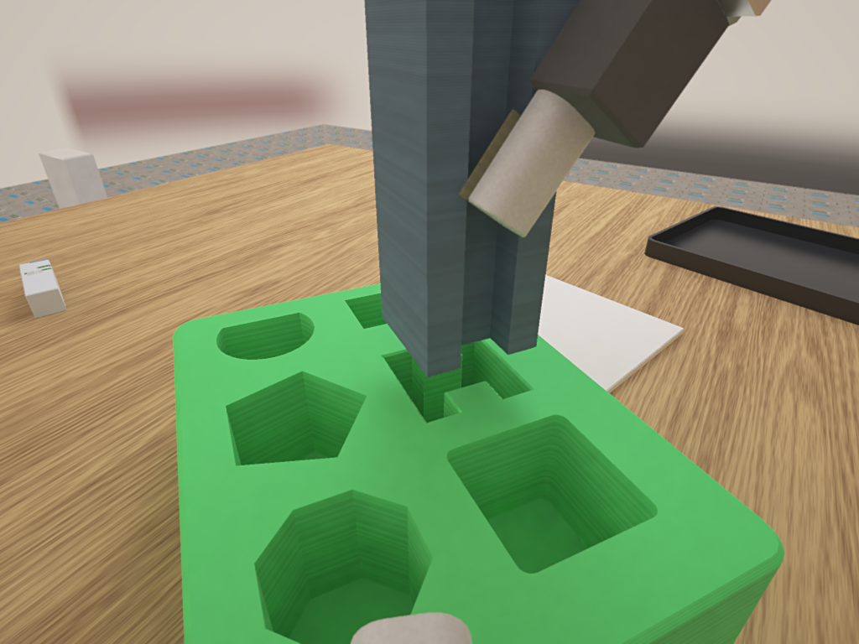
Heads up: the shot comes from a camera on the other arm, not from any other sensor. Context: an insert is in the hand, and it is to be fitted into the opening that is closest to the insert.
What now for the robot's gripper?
It's lined up and straight, so guide it straight in.
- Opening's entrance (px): x=454, y=371
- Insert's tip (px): x=455, y=334
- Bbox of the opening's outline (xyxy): [387, 334, 524, 418]
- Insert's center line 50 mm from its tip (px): x=459, y=190
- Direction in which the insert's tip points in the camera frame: [0.00, 0.86, 0.51]
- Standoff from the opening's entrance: 16 mm
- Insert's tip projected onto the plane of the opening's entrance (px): x=454, y=371
